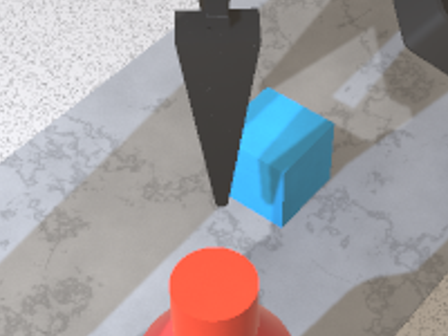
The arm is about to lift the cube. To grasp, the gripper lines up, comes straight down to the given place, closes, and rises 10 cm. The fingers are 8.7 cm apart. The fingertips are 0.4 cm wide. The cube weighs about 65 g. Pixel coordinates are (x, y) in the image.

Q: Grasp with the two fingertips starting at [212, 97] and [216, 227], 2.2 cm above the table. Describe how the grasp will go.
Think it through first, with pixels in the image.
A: Way in: clear.
The fingers overlap it by 1.9 cm from their tips.
They only catch its edge, so the first finger pushes it aside.
Answer: A finger catches its edge, and pushes it aside.
